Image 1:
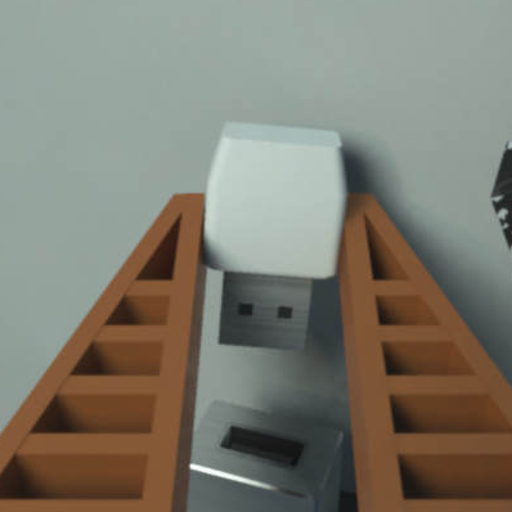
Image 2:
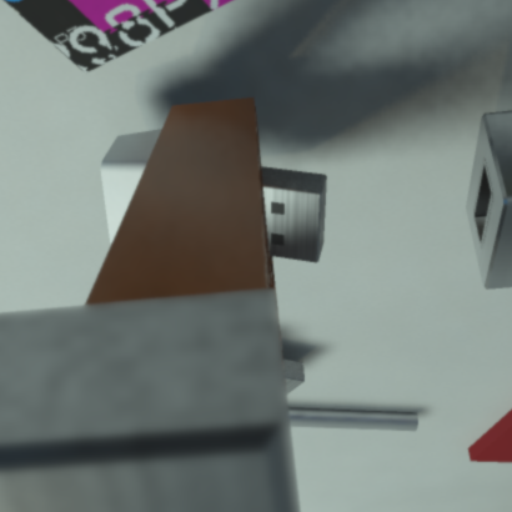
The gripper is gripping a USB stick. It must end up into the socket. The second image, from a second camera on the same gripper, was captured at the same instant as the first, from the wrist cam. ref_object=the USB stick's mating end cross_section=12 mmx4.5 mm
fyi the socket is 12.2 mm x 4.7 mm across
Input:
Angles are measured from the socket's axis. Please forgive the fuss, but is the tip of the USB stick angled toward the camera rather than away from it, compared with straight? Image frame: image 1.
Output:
Yes

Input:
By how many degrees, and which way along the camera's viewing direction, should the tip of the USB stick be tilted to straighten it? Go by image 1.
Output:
15° away from the camera

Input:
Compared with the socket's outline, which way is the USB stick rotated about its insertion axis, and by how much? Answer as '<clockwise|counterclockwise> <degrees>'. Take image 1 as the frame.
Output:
counterclockwise 19

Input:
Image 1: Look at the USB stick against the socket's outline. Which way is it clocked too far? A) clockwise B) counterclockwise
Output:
B

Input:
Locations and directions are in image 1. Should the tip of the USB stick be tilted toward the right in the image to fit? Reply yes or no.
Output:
yes

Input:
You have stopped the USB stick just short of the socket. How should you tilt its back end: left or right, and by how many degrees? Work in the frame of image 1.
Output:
Left, 6°
